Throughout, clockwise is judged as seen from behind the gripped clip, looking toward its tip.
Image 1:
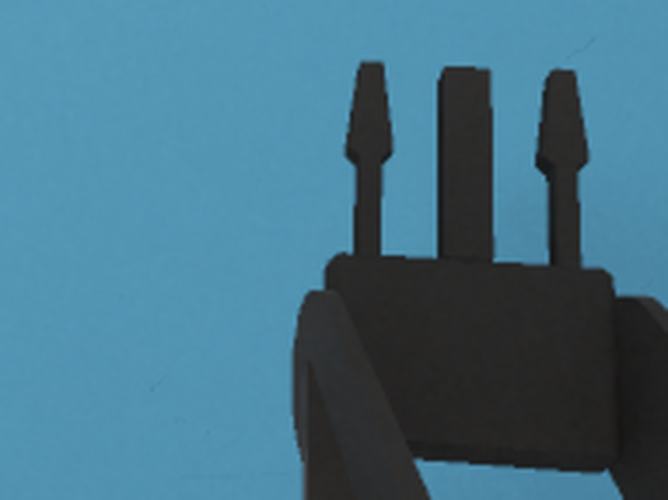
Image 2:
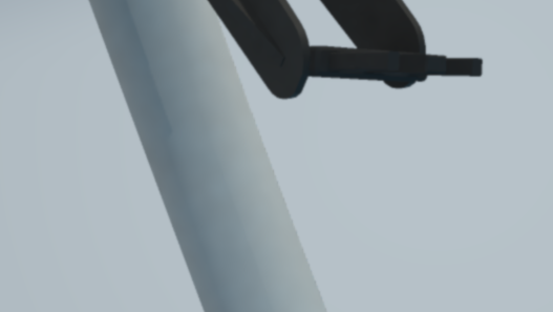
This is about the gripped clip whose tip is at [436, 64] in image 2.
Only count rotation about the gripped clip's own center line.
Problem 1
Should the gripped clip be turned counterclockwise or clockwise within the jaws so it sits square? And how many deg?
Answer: 6° clockwise

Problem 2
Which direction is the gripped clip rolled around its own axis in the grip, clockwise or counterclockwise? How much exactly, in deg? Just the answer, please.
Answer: 6° counterclockwise
